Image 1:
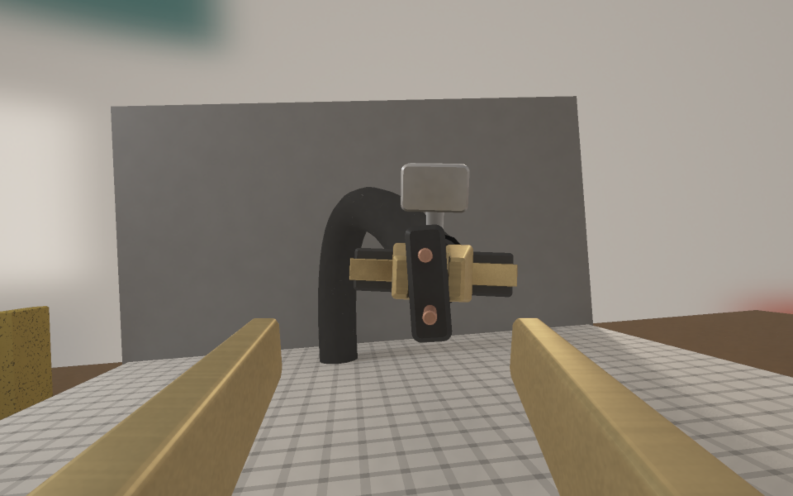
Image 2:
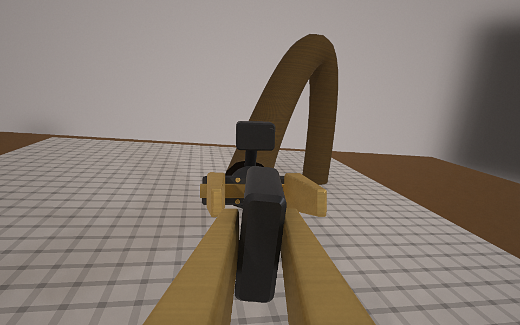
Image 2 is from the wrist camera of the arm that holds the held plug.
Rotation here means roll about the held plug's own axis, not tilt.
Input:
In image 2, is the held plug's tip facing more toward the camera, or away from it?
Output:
away

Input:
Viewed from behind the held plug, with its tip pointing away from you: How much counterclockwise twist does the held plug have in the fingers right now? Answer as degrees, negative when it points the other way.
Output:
-6

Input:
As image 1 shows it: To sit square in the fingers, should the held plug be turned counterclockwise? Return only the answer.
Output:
no

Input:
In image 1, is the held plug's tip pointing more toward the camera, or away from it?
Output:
toward
